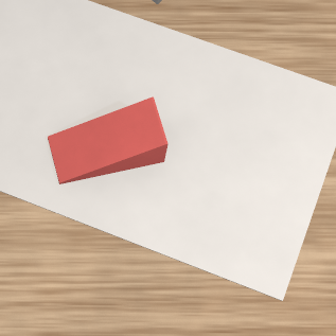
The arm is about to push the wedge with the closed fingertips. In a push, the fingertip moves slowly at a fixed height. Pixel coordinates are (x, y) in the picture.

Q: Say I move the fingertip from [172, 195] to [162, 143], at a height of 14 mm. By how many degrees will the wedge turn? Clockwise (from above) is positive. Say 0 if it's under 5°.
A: -17
